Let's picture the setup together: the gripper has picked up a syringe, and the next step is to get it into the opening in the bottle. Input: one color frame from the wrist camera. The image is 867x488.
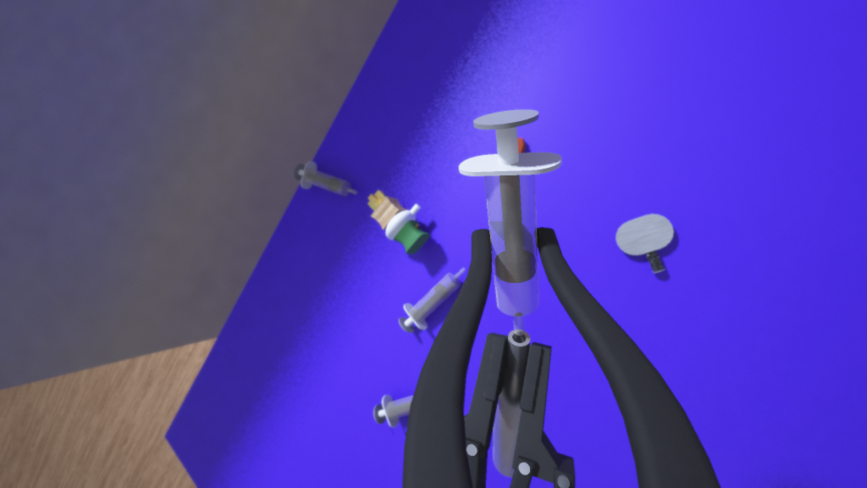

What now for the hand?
Tilt the syringe's rear end 6 degrees right and 5 degrees towards the camera, pivoting on its tip. Move the syringe 1.7 mm towards the camera. Then slide it straight in.
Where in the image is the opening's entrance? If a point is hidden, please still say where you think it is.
(519, 337)
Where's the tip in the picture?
(519, 332)
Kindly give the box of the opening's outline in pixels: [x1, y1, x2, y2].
[512, 332, 526, 343]
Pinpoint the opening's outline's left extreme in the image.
(512, 336)
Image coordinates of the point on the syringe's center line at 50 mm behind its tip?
(513, 232)
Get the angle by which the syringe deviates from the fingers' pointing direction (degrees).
96 degrees
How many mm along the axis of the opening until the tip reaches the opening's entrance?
1.6 mm
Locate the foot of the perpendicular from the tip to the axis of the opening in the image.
(519, 335)
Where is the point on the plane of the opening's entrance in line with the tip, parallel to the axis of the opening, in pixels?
(519, 334)
